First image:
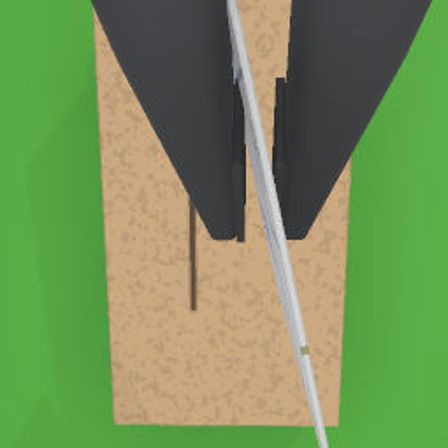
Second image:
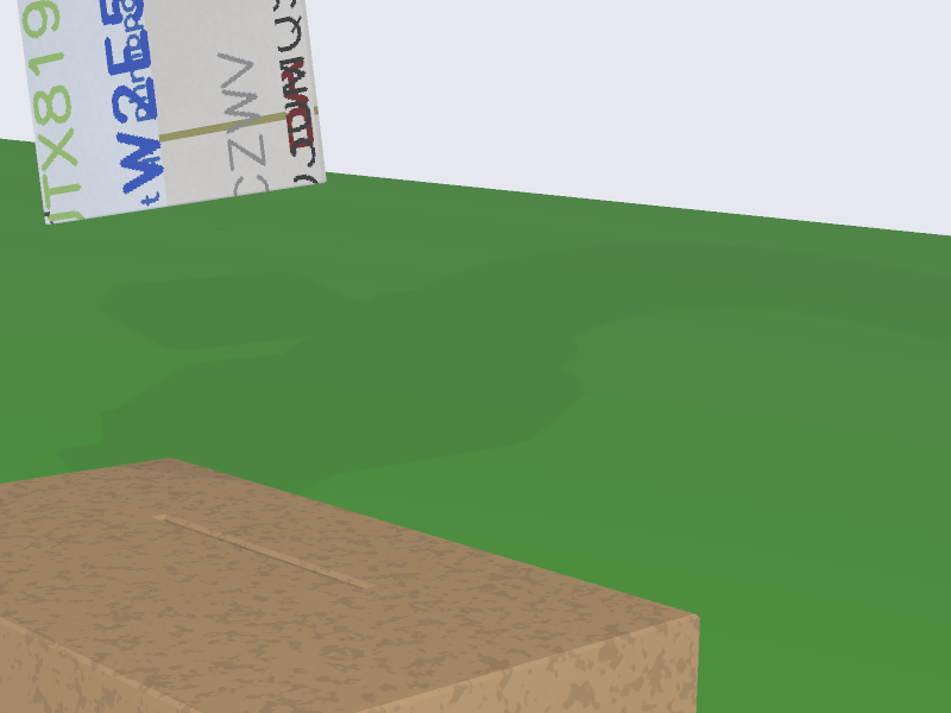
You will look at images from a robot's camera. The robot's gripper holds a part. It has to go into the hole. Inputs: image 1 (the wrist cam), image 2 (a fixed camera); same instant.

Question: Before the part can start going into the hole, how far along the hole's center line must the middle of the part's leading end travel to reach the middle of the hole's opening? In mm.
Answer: 56 mm
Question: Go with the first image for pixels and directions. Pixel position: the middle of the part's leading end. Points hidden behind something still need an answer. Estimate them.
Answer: (257, 183)
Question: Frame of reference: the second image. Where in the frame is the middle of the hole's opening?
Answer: (255, 548)
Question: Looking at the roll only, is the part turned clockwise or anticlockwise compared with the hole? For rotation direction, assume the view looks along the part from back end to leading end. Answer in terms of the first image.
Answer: anticlockwise
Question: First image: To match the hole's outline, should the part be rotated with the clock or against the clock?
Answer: with
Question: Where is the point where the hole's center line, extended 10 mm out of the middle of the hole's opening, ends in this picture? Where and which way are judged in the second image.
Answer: (255, 487)
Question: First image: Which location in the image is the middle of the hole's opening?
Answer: (192, 222)
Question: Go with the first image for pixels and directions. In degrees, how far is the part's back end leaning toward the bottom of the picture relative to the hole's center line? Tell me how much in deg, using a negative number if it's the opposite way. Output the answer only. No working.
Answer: 9.4
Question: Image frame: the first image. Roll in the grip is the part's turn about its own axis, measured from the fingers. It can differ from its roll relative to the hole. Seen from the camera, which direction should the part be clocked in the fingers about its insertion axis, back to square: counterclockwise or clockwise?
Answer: clockwise
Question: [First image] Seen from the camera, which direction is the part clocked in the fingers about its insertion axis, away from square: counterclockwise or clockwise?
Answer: counterclockwise
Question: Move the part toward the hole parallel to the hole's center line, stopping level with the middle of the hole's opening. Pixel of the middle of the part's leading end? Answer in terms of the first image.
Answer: (254, 195)
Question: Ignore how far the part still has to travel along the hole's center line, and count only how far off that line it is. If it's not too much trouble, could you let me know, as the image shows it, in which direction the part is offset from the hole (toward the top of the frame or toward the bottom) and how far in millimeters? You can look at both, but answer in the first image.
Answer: Toward the top of the frame, 8 mm
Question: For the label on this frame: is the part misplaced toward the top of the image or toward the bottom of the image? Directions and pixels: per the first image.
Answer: Top
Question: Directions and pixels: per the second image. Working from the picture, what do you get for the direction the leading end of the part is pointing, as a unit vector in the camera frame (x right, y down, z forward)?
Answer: [0.11, 0.99, 0.05]
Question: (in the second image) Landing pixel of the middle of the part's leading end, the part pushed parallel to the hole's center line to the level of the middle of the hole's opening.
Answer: (180, 581)
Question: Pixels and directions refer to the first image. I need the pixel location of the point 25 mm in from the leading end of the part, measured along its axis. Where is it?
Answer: (262, 198)
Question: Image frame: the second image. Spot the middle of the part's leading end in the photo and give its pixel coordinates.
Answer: (178, 204)
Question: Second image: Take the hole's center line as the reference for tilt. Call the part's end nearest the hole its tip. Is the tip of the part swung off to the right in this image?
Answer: Yes.
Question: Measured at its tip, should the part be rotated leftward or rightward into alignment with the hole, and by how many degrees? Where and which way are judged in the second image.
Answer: Leftward, 6.7°
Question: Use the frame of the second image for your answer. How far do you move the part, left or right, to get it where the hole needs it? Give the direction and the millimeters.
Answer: 11 mm right
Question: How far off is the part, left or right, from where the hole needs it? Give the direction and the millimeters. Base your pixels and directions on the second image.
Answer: 11 mm left
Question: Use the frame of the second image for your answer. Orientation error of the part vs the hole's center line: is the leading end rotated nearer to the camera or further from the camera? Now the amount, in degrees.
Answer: 6.8° nearer
